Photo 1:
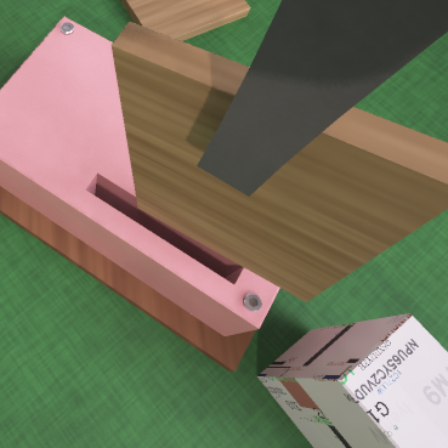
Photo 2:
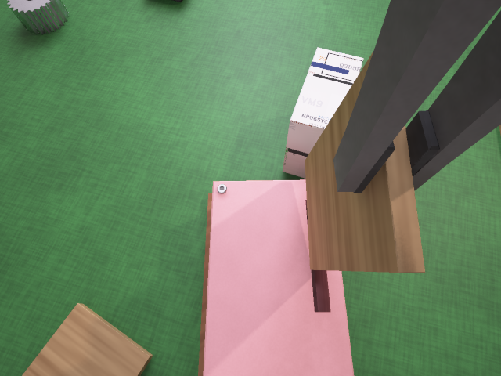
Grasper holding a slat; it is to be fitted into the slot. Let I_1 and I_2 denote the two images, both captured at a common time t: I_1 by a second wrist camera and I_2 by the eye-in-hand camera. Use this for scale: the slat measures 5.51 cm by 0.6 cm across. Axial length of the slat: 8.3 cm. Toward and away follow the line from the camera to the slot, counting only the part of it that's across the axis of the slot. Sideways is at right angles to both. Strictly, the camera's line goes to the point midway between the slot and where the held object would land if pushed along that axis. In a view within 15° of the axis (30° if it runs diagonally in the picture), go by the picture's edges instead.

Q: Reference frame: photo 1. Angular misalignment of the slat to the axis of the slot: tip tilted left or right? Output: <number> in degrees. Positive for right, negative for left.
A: +10
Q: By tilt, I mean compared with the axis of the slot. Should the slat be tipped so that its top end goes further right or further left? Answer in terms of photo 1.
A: right
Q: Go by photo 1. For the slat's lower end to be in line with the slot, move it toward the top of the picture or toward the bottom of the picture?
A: up
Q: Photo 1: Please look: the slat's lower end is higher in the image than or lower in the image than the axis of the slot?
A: lower
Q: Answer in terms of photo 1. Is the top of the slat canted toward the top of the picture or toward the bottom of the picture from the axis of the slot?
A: up
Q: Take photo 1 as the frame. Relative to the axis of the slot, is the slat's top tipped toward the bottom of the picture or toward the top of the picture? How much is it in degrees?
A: 2° up
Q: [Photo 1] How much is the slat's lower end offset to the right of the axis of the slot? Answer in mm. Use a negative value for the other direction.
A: +15.5
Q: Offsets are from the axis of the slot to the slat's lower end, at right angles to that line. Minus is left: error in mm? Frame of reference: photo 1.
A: 15.5 mm
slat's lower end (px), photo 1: [220, 243]
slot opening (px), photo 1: [162, 226]
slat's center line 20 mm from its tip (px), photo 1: [227, 222]
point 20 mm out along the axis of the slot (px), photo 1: [174, 207]
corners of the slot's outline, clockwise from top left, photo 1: [97, 172], [245, 265], [234, 285], [85, 189]
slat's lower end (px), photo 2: [313, 212]
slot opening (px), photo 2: [317, 251]
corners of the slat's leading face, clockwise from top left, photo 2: [304, 160], [316, 160], [322, 269], [309, 269]
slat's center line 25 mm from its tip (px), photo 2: [327, 202]
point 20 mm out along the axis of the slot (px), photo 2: [325, 241]
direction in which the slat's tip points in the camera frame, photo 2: [-0.05, 0.24, 0.97]
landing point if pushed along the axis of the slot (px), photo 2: [310, 218]
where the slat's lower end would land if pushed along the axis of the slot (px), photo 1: [212, 250]
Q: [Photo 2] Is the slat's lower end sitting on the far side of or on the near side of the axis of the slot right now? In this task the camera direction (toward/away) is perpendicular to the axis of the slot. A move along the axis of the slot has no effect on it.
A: far side
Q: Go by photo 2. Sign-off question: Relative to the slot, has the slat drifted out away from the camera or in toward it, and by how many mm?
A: Out away from the camera, 13.4 mm
